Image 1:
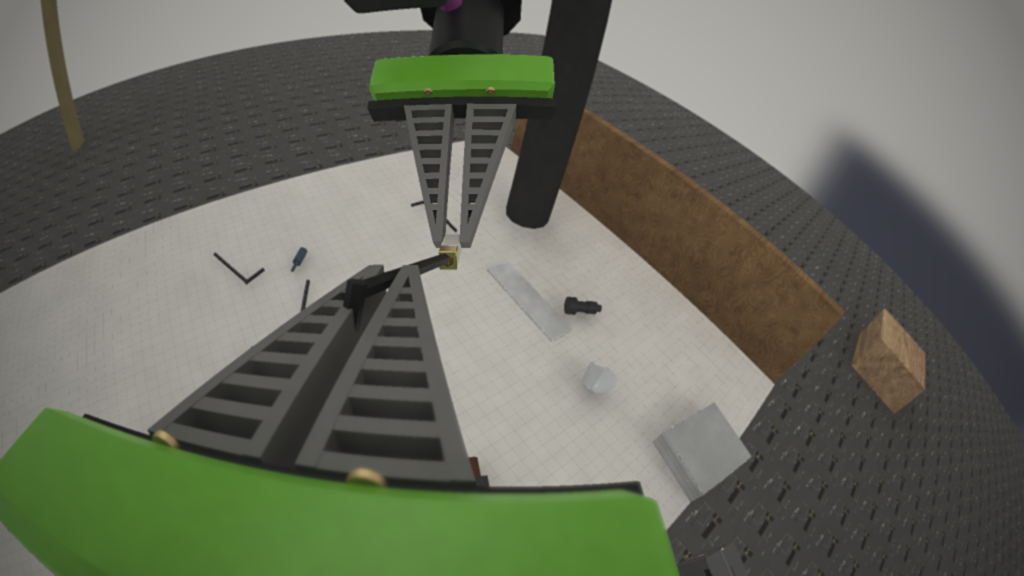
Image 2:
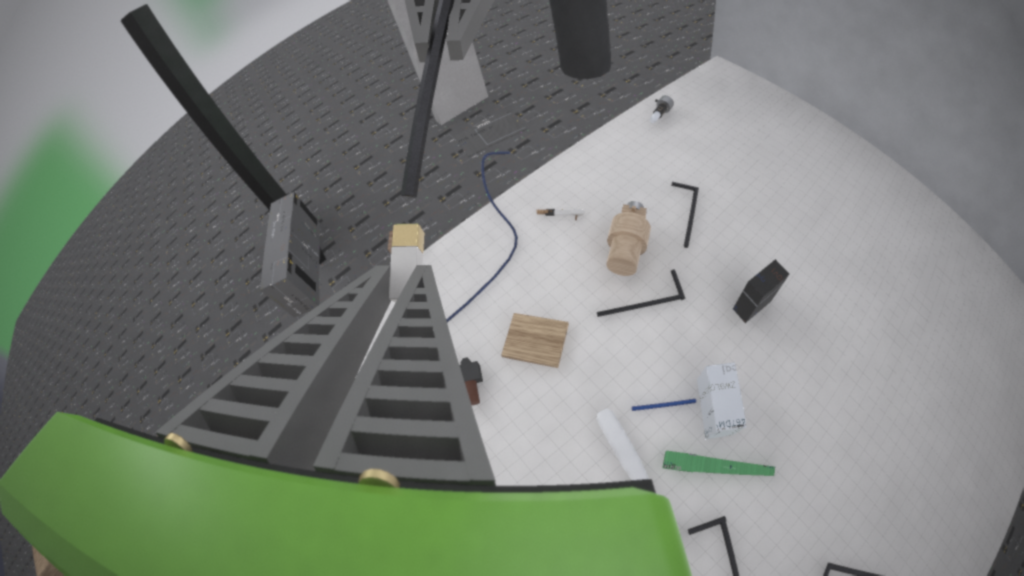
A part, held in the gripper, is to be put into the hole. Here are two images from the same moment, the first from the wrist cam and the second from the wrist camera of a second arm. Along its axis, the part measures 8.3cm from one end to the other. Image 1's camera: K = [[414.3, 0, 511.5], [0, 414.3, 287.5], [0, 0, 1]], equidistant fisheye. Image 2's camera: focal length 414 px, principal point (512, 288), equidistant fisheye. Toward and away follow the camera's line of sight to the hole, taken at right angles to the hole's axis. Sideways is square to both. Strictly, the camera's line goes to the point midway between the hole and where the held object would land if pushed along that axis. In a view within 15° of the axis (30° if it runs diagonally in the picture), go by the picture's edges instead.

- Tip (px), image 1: (444, 258)
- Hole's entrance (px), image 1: (447, 261)
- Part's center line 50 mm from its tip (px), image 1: (400, 274)
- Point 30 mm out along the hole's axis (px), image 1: (438, 291)
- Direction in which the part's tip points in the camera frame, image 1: [0.12, -0.17, 0.98]
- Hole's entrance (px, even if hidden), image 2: (409, 228)
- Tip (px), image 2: (408, 196)
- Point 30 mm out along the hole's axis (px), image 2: (416, 148)
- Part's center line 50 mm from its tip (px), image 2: (434, 54)
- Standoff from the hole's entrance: 9.1 mm
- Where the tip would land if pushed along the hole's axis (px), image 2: (406, 223)
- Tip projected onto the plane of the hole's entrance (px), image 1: (446, 251)

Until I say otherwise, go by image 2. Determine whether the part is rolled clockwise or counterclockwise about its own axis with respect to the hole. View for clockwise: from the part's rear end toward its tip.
Clockwise

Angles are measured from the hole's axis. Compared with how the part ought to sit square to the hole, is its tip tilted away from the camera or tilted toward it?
Away from the camera

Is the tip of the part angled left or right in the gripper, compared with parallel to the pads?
Left

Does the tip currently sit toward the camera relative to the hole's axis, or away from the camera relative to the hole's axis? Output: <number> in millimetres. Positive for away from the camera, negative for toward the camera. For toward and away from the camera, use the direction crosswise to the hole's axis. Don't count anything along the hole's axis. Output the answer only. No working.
-4.7

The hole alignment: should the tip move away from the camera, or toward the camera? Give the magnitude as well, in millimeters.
Away, 4.7 mm

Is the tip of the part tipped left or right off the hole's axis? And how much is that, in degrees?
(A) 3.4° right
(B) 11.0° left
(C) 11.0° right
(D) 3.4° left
D
